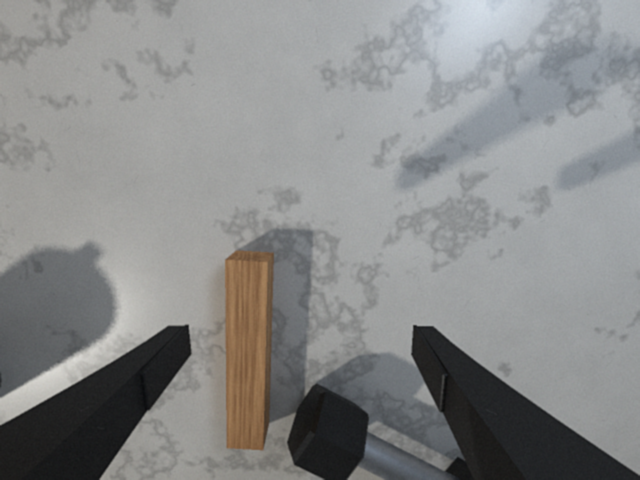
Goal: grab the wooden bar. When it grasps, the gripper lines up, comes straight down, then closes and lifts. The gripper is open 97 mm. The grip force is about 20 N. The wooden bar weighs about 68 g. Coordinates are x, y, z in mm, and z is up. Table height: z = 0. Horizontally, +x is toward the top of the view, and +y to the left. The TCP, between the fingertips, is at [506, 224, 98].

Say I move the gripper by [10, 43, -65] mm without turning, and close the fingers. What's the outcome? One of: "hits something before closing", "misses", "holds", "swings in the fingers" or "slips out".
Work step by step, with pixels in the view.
Open fingertips: [167, 270] and [316, 270]
Their height above the table: 33 mm
Way in: clear.
Between the pads: nothing. They close 7 mm short of it.
Answer: misses

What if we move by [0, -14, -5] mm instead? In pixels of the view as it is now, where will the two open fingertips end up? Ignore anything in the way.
[225, 333] and [439, 333]

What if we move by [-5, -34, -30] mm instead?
[279, 316] and [458, 317]

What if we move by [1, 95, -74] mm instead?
[99, 278] and [240, 279]

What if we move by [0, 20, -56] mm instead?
[197, 290] and [353, 291]

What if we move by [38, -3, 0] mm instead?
[190, 255] and [426, 255]

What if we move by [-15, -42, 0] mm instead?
[286, 370] and [503, 371]
